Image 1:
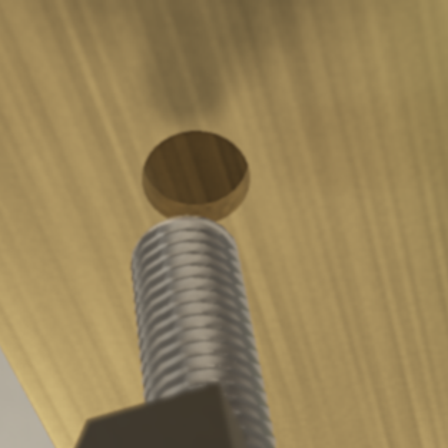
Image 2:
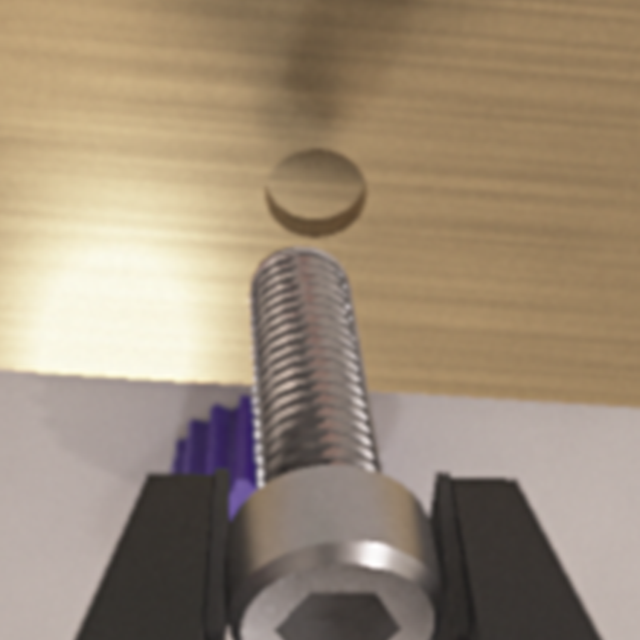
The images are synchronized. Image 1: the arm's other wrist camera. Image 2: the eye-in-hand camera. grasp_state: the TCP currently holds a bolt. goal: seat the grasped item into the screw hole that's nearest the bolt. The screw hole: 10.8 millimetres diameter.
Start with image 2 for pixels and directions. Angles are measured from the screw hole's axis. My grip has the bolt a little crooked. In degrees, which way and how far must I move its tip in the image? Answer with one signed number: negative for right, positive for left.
-3°
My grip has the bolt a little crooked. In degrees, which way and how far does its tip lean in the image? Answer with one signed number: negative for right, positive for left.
3°
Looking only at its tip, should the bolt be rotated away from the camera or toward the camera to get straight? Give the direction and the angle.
Toward the camera, 4°
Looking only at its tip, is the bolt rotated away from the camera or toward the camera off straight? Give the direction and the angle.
Away from the camera, 4°
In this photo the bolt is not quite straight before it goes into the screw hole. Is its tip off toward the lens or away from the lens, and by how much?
Away from the lens, 4°
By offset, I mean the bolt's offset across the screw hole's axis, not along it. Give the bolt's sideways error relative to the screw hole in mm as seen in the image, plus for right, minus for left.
-2 mm
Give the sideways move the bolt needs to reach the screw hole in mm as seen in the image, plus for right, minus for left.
+2 mm
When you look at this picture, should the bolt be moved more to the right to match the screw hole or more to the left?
right
